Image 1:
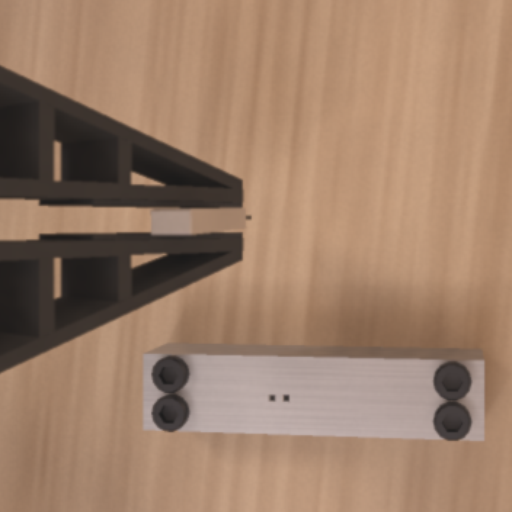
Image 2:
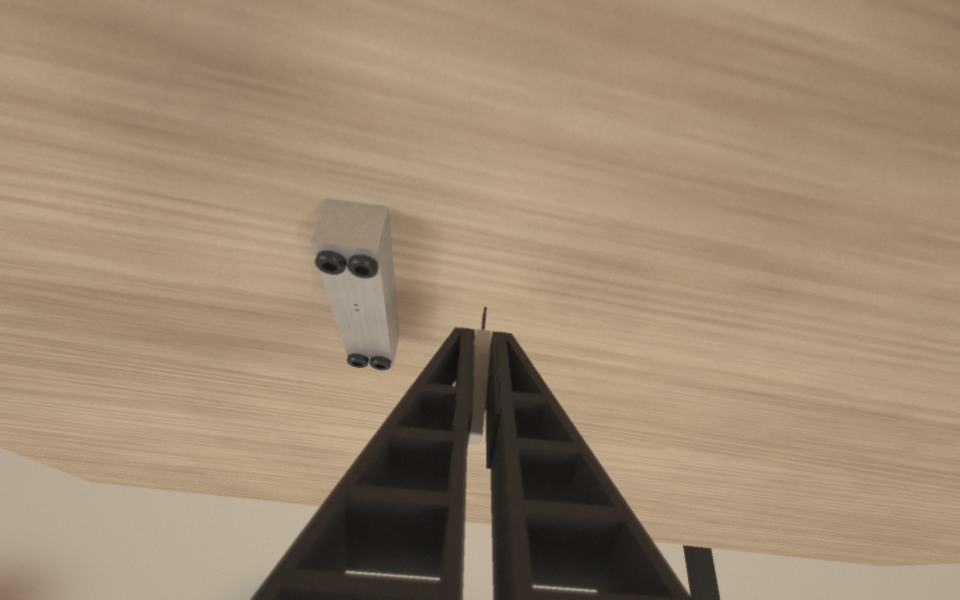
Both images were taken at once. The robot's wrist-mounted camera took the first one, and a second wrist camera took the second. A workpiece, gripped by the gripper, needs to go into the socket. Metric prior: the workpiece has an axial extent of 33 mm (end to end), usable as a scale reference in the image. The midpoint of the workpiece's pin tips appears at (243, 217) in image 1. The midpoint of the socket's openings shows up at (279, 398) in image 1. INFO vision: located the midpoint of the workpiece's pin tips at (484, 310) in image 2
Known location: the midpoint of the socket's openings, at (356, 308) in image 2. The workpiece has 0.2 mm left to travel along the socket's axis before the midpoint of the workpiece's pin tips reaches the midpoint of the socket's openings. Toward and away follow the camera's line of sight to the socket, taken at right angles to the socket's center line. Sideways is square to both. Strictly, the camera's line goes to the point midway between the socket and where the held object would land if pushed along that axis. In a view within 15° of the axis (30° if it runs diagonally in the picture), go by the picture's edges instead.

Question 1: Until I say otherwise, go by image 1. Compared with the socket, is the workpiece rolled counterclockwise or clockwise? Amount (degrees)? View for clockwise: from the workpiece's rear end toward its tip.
0 degrees
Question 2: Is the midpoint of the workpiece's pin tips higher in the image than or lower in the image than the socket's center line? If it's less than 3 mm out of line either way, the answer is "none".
higher
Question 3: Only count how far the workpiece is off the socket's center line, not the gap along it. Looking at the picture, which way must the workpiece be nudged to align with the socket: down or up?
Down
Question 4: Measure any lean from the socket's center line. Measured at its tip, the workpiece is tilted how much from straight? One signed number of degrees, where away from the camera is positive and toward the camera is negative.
-3°
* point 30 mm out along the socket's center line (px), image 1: (233, 444)
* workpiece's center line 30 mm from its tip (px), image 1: (177, 221)
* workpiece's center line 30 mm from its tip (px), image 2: (473, 427)
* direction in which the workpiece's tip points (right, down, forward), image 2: [0.08, -0.80, 0.59]
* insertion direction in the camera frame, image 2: [0.07, -0.84, 0.54]
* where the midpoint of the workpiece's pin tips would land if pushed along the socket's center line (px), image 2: (484, 309)
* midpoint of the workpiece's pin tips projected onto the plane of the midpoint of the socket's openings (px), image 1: (243, 217)
